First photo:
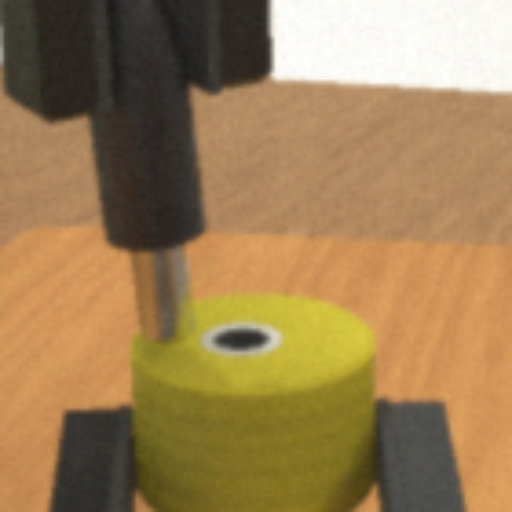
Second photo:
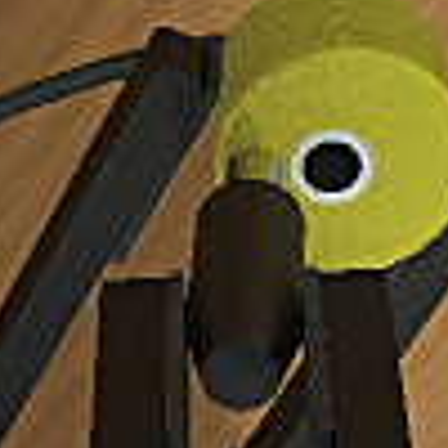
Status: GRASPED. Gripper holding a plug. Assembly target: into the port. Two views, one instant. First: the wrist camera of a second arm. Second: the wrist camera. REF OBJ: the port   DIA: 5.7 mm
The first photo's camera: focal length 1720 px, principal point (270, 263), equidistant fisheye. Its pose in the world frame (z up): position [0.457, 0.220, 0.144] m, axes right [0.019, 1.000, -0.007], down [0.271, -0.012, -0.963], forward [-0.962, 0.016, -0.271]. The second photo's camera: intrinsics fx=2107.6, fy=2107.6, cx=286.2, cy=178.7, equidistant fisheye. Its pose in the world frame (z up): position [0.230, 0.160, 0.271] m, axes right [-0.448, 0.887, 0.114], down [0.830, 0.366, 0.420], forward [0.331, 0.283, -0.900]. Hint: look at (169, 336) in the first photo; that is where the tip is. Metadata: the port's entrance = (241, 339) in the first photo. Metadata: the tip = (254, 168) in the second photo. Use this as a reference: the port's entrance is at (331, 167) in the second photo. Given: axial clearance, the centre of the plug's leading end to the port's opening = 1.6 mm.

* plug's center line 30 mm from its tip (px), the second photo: (243, 342)
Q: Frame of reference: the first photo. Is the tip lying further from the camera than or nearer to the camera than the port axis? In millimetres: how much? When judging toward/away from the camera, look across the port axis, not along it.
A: nearer, 2.3 mm
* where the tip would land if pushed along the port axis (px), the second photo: (253, 159)
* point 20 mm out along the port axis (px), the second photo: (350, 277)
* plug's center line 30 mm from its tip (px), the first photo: (131, 42)
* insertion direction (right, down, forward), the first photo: [0.02, 0.93, 0.35]
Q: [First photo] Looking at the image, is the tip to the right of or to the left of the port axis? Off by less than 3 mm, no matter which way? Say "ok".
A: left
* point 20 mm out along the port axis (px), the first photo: (236, 148)
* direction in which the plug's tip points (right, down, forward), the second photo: [0.02, -0.48, 0.88]
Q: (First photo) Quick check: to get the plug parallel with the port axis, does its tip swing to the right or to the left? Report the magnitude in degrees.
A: left, 4.5 deg
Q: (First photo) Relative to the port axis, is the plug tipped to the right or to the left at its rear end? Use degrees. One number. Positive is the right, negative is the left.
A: -4.5
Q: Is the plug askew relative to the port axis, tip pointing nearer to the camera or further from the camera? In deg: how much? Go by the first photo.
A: further, 1.5 deg
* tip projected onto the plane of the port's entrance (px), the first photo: (169, 351)
